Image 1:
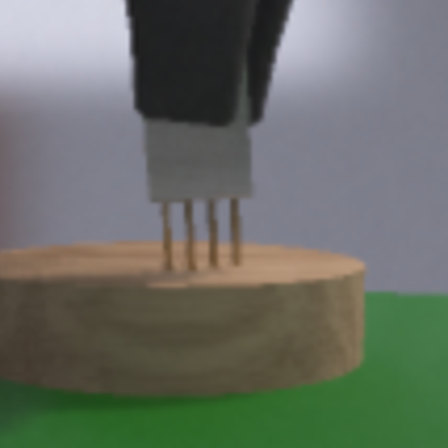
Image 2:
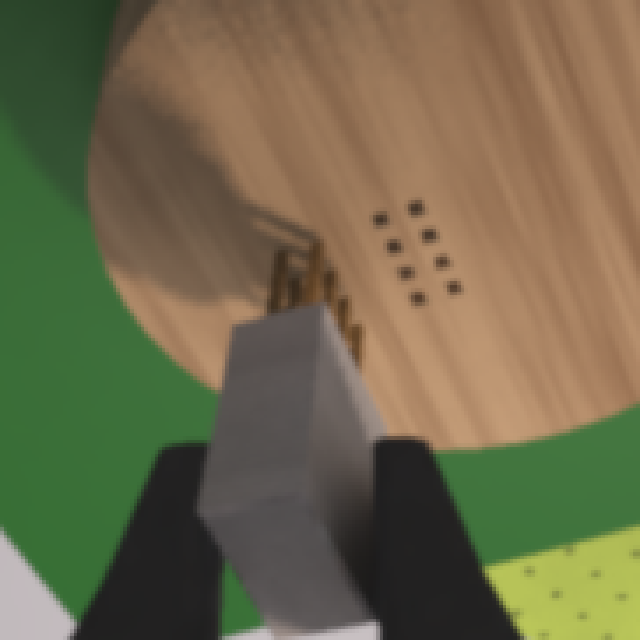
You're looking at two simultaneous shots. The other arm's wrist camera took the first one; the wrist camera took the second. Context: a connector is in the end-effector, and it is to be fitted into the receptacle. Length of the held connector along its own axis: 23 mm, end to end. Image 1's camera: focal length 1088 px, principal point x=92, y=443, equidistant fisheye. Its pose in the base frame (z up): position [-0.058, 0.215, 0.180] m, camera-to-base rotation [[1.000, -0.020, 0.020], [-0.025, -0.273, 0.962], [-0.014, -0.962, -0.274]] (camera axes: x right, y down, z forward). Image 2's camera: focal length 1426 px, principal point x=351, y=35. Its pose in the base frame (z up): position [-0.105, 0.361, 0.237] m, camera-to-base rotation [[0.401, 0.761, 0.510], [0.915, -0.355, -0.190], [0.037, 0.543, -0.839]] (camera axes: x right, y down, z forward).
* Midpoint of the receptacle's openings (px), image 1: x=197, y=263
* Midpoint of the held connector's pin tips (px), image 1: x=203, y=266
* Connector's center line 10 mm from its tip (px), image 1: x=198, y=176
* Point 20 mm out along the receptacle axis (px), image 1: x=197, y=92
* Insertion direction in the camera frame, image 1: [0.01, 0.96, 0.27]
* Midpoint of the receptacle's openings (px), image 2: x=417, y=255
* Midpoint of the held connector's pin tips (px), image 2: x=321, y=291
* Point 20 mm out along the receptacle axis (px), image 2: x=444, y=497
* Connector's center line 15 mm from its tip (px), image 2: x=301, y=463
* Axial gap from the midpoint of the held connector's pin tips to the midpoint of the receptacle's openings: 1 mm
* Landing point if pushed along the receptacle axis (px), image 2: x=320, y=285
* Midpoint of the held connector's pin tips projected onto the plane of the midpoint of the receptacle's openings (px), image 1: x=203, y=270

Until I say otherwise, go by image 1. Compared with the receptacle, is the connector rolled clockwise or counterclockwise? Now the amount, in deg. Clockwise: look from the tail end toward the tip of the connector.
0°

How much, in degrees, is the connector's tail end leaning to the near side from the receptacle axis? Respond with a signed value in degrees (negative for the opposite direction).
+5

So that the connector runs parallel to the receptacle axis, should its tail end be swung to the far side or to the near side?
Far side

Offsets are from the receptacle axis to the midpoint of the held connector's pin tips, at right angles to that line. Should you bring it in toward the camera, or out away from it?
Out away from it

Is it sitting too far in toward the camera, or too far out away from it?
Too far in toward the camera

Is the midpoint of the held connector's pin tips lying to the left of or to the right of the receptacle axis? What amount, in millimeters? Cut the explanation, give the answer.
1 mm right

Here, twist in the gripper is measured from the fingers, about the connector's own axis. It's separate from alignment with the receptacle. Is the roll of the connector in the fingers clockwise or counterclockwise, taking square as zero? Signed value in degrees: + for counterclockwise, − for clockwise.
+20
